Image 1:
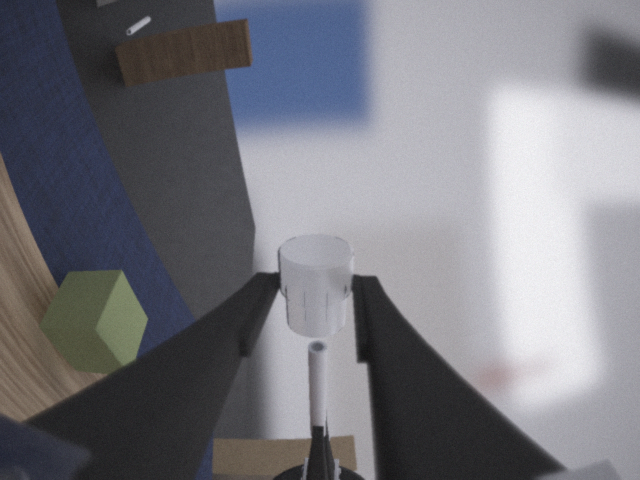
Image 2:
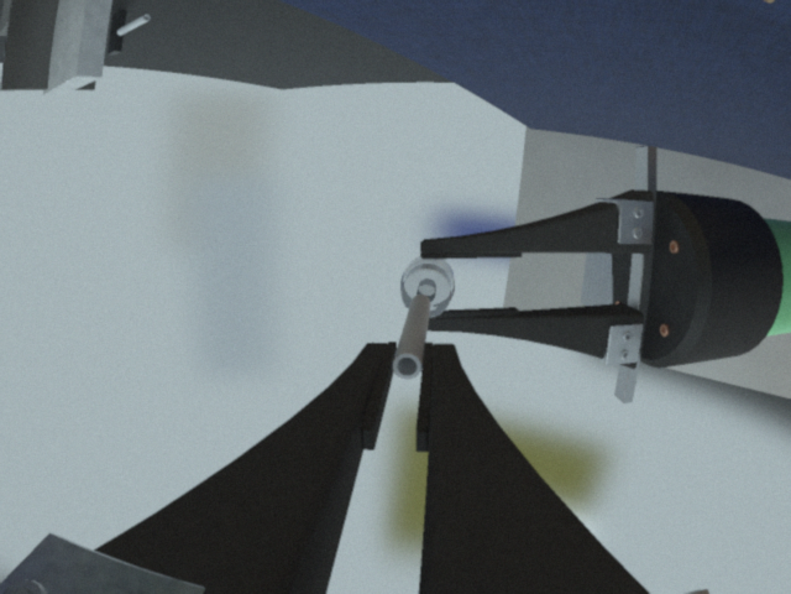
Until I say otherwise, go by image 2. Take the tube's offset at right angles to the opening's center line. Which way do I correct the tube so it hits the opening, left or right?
right

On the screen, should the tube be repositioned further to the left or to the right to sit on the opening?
It should be repositioned further to the right.
